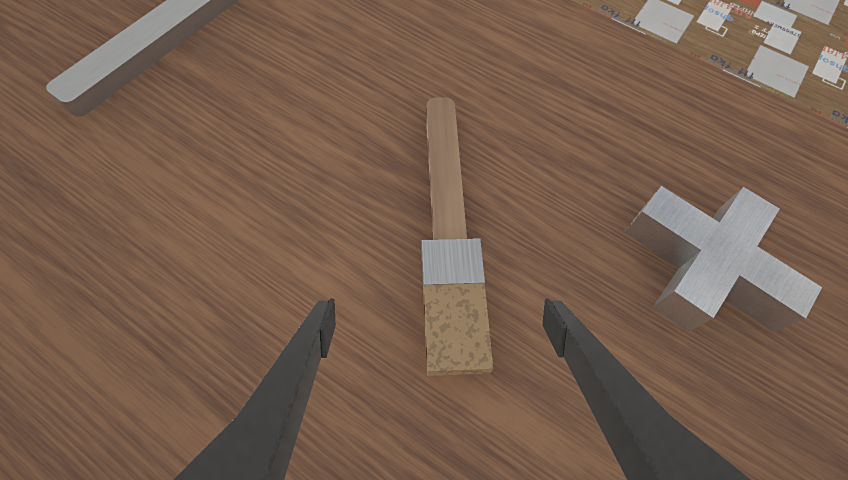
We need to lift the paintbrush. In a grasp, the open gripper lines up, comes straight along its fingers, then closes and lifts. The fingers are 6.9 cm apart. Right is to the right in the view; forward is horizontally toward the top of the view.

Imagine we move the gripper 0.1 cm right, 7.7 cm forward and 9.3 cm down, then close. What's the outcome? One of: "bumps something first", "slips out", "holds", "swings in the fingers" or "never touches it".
holds

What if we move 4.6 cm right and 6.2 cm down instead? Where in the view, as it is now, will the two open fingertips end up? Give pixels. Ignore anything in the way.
(458, 356) and (613, 356)

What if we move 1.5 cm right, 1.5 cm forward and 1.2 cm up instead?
(382, 256) and (593, 256)

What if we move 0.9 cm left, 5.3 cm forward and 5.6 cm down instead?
(340, 240) and (485, 240)

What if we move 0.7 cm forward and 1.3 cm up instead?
(331, 276) and (550, 276)

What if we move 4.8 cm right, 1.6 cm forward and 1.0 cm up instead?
(483, 256) and (691, 257)

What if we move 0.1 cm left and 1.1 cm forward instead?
(334, 281) and (536, 281)

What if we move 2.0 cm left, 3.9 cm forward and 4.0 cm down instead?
(307, 252) and (466, 253)

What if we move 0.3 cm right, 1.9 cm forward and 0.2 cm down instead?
(349, 261) and (545, 261)
